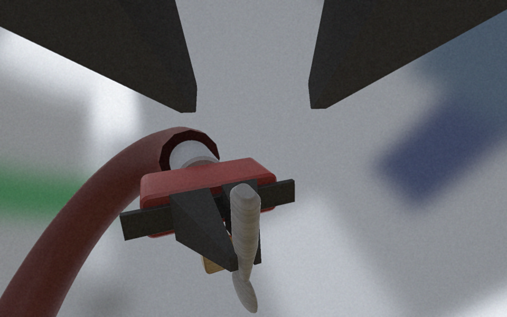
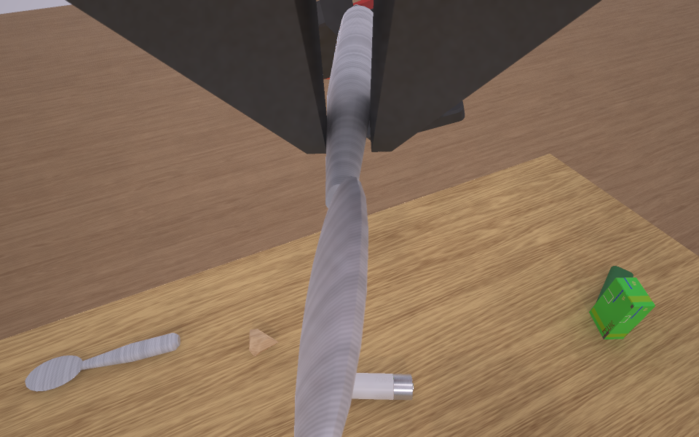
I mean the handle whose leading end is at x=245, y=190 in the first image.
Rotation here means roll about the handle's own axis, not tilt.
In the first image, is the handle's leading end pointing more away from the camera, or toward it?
Toward
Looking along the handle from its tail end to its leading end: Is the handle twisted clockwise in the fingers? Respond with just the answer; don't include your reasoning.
Yes
